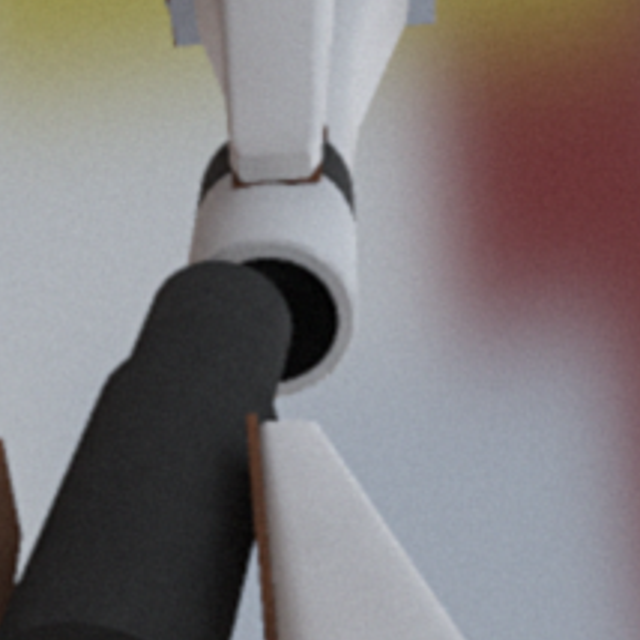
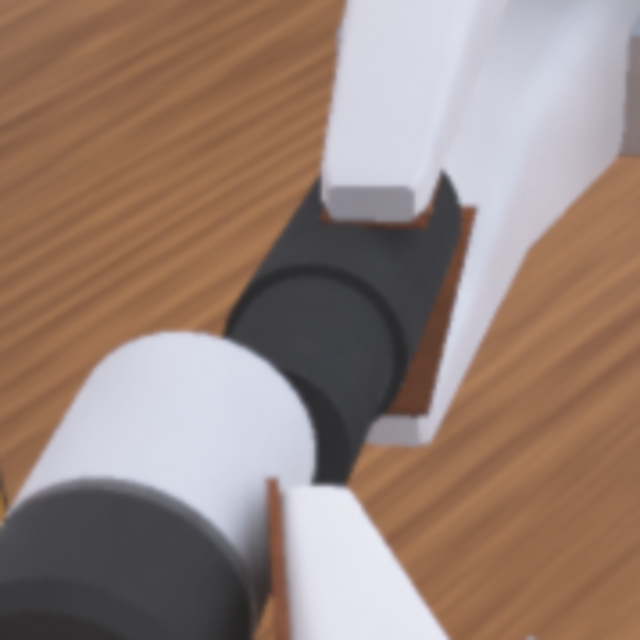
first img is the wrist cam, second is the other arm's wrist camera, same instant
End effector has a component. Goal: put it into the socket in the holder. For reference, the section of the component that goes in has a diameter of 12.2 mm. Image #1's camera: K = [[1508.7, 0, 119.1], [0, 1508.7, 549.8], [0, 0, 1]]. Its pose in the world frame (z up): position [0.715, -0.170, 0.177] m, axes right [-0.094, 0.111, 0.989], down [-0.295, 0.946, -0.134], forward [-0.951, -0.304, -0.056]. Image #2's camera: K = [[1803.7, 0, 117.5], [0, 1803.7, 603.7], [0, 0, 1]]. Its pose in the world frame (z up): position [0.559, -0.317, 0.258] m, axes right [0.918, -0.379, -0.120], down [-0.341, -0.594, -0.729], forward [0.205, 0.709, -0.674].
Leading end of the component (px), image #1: [220, 322]
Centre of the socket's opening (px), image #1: [267, 322]
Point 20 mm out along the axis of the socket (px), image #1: [259, 440]
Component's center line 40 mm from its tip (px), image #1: [125, 610]
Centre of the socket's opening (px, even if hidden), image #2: [194, 440]
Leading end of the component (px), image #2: [265, 446]
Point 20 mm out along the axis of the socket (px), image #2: [258, 305]
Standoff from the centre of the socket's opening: 5.9 mm
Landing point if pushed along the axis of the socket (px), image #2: [247, 491]
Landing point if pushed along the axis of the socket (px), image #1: [224, 291]
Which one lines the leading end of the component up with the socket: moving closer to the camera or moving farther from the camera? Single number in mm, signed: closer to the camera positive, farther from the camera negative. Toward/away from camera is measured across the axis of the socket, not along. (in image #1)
-2.7
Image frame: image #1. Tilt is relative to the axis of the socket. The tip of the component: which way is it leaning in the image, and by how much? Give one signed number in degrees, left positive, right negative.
-6°
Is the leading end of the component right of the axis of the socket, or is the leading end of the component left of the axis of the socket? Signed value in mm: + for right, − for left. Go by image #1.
-4.1
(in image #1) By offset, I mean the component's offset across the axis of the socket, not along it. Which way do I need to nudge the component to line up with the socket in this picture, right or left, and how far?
Right, 4.1 mm
